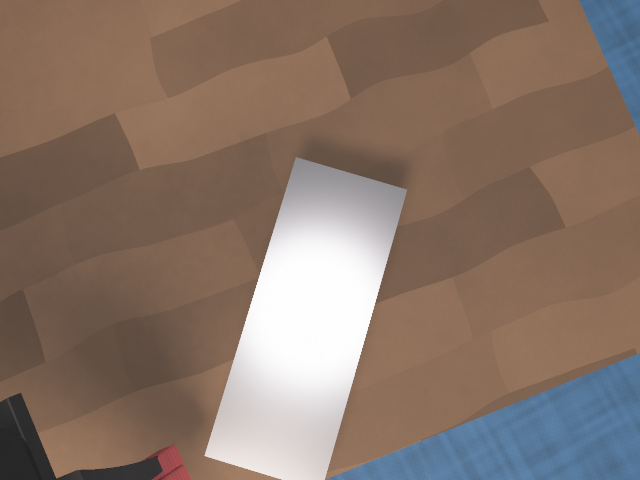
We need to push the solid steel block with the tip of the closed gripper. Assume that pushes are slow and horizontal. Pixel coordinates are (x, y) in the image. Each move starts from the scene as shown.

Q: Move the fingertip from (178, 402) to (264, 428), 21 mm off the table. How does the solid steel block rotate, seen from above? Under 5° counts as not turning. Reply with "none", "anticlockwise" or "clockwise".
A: anticlockwise

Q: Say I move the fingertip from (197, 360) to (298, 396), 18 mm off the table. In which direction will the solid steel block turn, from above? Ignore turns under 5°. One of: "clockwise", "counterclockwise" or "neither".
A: counterclockwise

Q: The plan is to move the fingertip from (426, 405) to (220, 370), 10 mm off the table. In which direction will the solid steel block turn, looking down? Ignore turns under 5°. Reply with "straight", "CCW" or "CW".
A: CW

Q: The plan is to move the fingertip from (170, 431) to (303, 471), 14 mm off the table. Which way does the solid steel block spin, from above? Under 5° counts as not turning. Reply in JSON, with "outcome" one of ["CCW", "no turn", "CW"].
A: {"outcome": "CCW"}

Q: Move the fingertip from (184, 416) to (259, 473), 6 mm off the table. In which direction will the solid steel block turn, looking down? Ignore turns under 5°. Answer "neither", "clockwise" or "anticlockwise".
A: anticlockwise
